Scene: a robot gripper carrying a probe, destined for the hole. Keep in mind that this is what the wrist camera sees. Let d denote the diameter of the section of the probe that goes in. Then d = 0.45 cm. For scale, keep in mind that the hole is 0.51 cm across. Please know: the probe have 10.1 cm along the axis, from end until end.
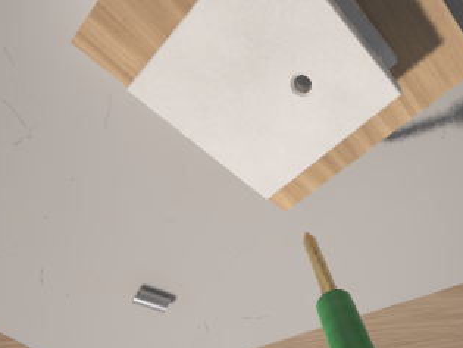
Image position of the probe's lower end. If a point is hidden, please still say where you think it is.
(306, 232)

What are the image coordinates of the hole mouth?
(302, 85)

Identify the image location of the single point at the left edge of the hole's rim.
(293, 82)

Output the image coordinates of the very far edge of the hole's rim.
(301, 93)

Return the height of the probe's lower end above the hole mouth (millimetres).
10.8

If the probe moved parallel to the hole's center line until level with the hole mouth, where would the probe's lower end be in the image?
(309, 212)

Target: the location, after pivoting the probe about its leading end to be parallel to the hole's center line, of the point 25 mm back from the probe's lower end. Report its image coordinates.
(296, 287)

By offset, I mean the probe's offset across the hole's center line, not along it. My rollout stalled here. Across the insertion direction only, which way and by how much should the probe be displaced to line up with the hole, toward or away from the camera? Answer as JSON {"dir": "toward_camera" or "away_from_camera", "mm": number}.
{"dir": "toward_camera", "mm": 45.7}

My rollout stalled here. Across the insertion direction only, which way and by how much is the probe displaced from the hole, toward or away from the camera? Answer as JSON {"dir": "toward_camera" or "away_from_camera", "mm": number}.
{"dir": "away_from_camera", "mm": 45.7}

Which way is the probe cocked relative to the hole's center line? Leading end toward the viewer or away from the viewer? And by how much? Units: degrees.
16.0 degrees away

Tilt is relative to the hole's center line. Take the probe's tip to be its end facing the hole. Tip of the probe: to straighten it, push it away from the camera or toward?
Toward

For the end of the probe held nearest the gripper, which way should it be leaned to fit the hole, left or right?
left

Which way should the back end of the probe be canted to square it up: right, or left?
It should be canted left.

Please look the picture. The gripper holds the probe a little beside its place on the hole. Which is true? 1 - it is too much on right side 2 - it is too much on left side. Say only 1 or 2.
1
